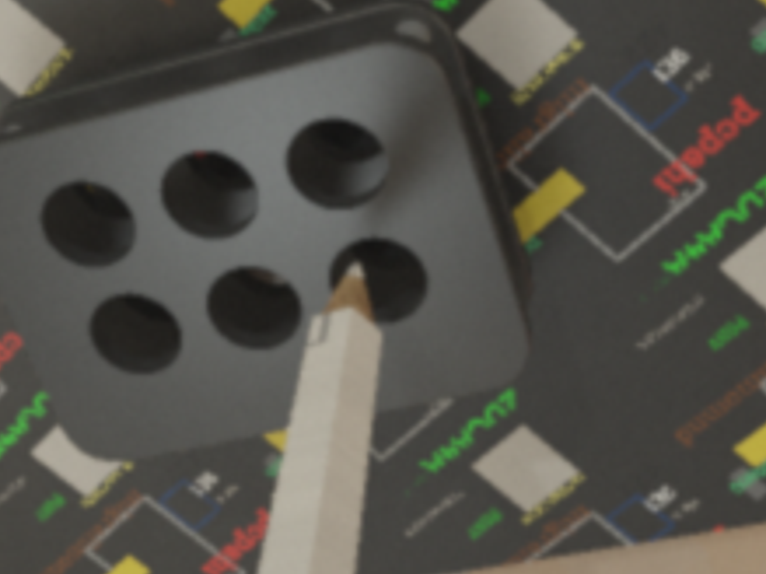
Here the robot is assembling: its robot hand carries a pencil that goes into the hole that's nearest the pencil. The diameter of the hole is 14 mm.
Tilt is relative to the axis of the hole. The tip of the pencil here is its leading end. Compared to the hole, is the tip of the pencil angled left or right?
Left.

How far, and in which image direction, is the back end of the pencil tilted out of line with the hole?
2° to the right

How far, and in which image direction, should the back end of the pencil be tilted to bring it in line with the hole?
2° to the left

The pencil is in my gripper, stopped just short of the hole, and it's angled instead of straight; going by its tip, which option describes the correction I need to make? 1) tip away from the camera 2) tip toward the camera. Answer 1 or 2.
2

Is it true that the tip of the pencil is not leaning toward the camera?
Yes

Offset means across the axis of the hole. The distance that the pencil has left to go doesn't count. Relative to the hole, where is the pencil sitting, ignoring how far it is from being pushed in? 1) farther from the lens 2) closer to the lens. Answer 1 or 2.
2

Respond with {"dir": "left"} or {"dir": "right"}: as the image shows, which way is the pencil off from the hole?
{"dir": "left"}

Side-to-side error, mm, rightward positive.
-3.4 mm
